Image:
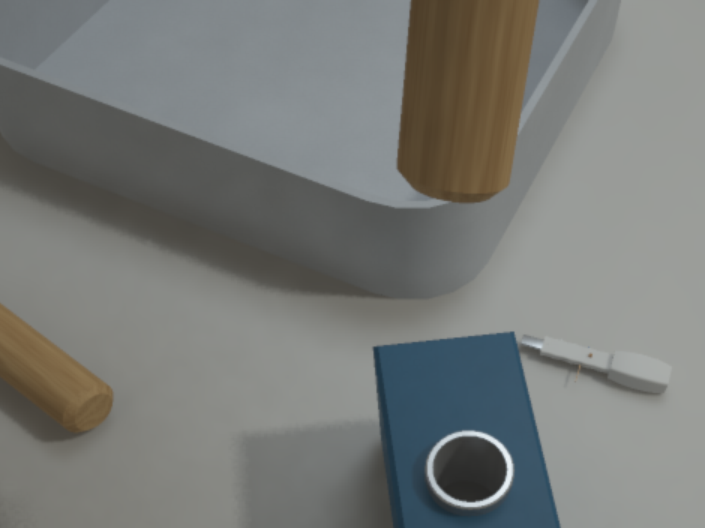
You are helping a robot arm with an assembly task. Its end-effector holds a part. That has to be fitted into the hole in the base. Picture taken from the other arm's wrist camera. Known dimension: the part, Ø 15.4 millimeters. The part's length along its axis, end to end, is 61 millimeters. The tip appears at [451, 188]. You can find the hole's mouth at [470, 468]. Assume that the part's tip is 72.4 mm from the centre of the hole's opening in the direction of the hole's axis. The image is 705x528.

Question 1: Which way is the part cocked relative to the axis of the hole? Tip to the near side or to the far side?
near side

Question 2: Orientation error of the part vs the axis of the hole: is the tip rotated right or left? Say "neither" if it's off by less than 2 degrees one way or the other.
left

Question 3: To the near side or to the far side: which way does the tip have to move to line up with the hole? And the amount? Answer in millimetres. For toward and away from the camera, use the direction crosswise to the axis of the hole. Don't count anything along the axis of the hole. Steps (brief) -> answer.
Tip at [451, 188], hole at [470, 468]
Gap along the axis ≈ 72.4 mm
Pushed straight in, it lands at [441, 443]
Its miss has a component of 22.7 px to the far side
Scale that way ≈ 4.2 px/mm
Offset = 22.7 / 4.2 = 5.4 mm
Final answer: 5.4 mm to the near side

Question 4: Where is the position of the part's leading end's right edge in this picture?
[492, 194]

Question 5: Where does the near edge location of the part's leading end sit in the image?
[451, 201]

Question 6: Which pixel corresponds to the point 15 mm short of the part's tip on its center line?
[466, 70]

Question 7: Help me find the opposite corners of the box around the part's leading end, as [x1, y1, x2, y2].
[410, 174, 492, 203]

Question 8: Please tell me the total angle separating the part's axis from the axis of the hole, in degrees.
27
